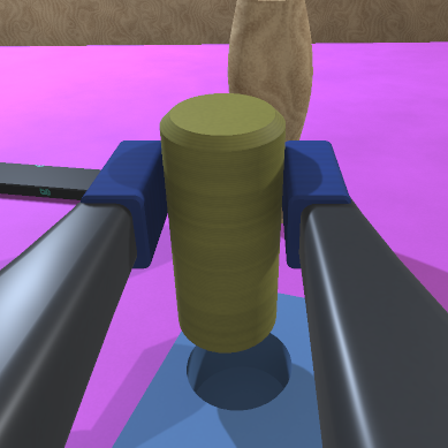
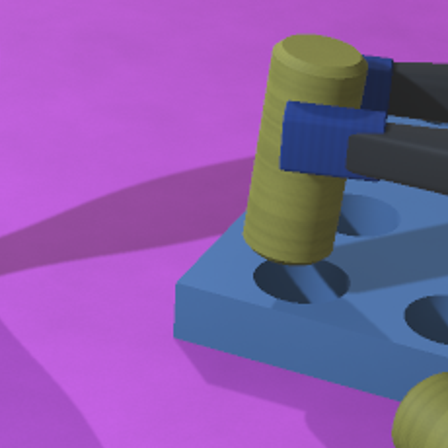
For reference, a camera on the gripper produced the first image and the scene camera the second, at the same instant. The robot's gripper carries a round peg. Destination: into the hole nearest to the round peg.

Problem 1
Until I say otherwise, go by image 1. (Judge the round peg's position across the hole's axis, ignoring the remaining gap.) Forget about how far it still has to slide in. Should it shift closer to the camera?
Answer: Yes
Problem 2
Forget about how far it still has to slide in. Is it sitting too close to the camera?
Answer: No
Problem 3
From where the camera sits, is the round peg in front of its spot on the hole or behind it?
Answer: behind
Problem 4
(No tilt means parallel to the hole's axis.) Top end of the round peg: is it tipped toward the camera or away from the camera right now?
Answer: toward
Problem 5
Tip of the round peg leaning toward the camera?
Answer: No
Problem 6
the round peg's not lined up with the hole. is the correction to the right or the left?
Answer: to the right
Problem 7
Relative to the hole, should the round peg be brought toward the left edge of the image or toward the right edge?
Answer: It should be brought toward the right edge.
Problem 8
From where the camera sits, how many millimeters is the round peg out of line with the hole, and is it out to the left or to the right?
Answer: 2 mm, to the left
